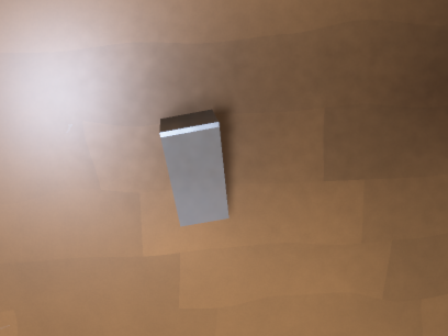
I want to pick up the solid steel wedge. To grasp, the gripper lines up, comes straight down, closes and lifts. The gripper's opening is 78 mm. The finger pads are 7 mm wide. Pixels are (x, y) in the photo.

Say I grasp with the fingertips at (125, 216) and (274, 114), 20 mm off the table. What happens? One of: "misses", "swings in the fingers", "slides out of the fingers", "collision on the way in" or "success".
slides out of the fingers
